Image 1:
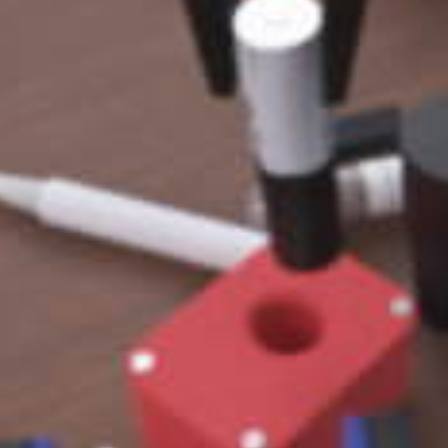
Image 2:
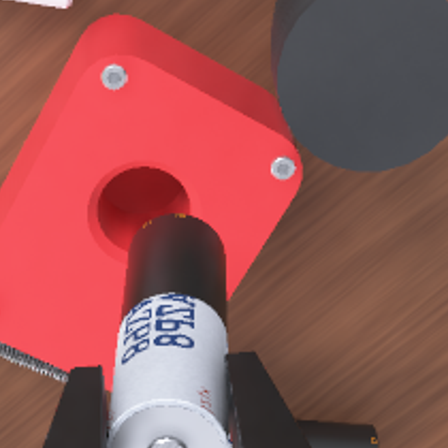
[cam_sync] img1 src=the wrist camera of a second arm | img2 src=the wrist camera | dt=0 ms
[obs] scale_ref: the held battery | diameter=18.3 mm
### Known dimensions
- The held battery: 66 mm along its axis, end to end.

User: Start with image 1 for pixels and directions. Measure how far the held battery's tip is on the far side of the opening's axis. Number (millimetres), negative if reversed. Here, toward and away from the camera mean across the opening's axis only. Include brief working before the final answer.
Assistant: Image 1: tip at (308, 248), opening at (288, 322)
Image 2: tip at (177, 257), opening at (144, 215)
Let g be the gap along the axis, d the offset away from image 1's camera, and s the offset to the right in image 1
s ≈ 5.6 mm
In image 1 it looks 17.8 mm out along the axis: 0.66 g + 0.75 d - 0.01 s = 17.8
In image 2 it looks 8.3 mm out along the axis: 0.39 g - 0.91 d - 0.16 s = 8.3
Solving: g = 25.9 mm, d = 1.0 mm
=> +1.0
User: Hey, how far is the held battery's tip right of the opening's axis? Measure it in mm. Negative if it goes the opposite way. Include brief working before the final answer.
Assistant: Tip at (308, 248), opening at (288, 322)
Gap along the axis ≈ 25.9 mm
Pushed straight in, it lands at (309, 319)
Its miss has a component of 21.6 px right
Scale that way ≈ 3.84 px/mm
Offset = 21.6 / 3.84 = 5.6 mm
=> +5.6
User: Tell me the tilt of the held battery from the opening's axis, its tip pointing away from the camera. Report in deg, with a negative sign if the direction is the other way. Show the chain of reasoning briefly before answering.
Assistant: If it were straight, the held battery would be seen about 45° from end-on
It's seen about 45° from end-on
Its rear end leans 45 - 45 = 0°
=> 0
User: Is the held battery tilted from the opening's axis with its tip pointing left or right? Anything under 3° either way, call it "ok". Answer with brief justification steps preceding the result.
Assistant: Tip at (308, 248)
50 mm back along its center line: (284, 80)
If it were straight, that would be at (303, 77)
The difference has a component of 18.8 px left
At about 4.76 px/mm, that's 18.8 / 4.76 = 3.9 mm
Its rear end leans asin(3.9 / 50) = 4° that way, so its tip points right
=> right
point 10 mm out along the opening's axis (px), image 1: (287, 296)
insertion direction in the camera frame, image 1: [0.03, 0.56, 0.83]
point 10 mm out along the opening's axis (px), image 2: (146, 234)
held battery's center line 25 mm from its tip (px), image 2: (173, 321)
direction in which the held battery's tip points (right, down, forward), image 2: [-0.02, -0.54, 0.84]
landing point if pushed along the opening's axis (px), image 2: (170, 204)
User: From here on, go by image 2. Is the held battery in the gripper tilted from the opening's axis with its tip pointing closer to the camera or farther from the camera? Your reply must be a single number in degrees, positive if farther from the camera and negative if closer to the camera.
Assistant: -1
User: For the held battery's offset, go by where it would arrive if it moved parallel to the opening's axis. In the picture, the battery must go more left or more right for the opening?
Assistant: More left
